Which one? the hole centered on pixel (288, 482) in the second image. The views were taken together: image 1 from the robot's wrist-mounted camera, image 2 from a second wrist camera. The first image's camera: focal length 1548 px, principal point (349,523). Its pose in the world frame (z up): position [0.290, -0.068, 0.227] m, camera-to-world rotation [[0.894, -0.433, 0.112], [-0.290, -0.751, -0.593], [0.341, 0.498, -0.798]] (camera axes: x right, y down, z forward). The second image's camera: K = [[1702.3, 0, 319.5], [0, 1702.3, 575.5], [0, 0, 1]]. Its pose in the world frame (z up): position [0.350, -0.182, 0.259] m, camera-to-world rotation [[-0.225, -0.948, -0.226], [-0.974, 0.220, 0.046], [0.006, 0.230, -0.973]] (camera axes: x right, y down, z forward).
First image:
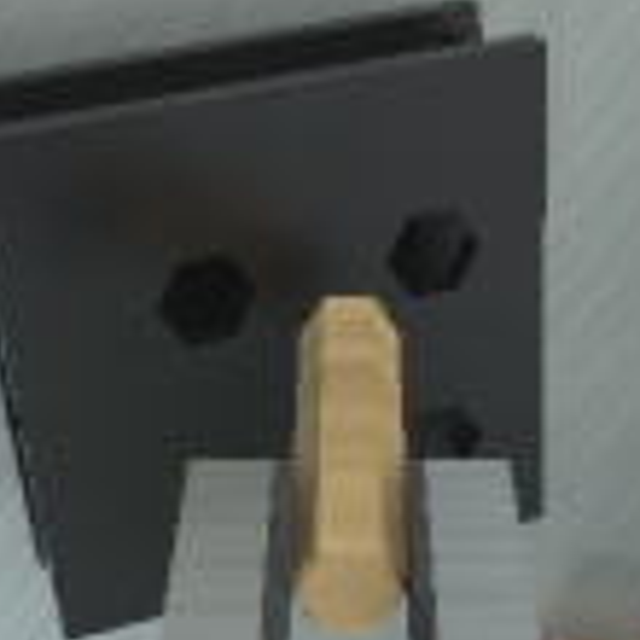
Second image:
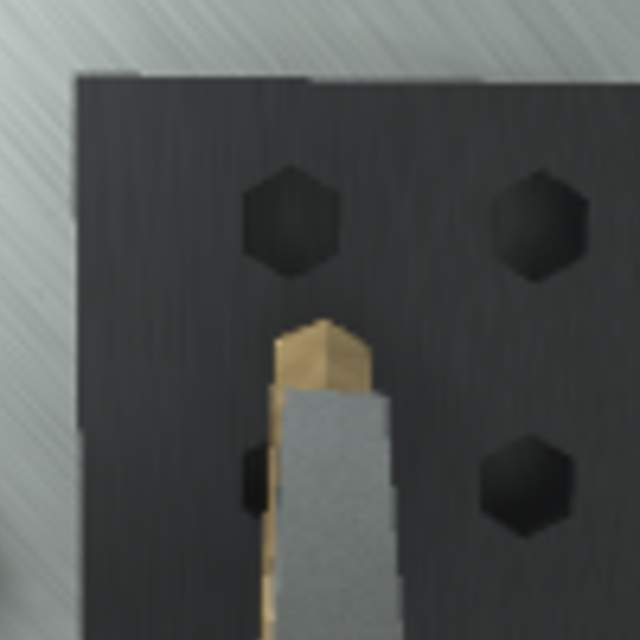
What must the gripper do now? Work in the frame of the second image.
Tilt the grasped object's back end 20 degrees toward the top of the picture, pivoting on its tip. Twist it 4 degrees counterclockwise, as seen from its back end. Shift the grasped object 4 mm left and 17 mm toward the bottom of the picture. Then slide it straight in.
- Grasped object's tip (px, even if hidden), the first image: (349,332)
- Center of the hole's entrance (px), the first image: (207,301)
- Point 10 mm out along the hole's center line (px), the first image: (226,328)
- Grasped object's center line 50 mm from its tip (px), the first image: (349,525)
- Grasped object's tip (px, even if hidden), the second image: (320,364)
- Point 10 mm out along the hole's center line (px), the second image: (287,495)
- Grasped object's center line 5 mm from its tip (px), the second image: (320,381)
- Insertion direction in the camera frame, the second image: [-0.01, -0.23, 0.97]
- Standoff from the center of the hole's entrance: 11 mm
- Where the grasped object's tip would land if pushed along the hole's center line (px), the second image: (320,355)
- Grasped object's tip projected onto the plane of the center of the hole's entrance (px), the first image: (324,302)
